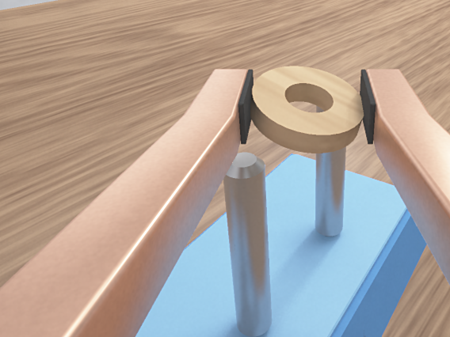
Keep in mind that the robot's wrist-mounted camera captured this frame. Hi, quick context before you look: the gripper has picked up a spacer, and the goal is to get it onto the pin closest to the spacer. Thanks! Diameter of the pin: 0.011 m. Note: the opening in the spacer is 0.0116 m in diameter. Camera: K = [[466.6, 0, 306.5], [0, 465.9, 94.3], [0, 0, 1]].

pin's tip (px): [243, 159]
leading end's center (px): [304, 116]
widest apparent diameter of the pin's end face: 27 px
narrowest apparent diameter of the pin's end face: 15 px
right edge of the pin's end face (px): [256, 159]
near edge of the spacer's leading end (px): [307, 153]
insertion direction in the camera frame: [0.00, 0.90, 0.43]
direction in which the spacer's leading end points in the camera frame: [-0.19, 0.80, 0.56]
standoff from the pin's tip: 13.6 mm
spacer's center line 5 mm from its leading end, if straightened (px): [304, 97]
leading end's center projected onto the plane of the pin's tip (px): [304, 163]

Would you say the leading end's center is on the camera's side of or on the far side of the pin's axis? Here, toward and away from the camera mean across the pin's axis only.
camera's side

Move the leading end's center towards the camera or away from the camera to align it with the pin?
away

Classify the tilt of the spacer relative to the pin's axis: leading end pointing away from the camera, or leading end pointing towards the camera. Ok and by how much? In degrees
10.4 degrees away

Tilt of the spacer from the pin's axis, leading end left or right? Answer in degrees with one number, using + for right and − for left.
-10.1

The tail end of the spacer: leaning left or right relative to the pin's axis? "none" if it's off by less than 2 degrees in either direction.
right
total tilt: 14.5 degrees
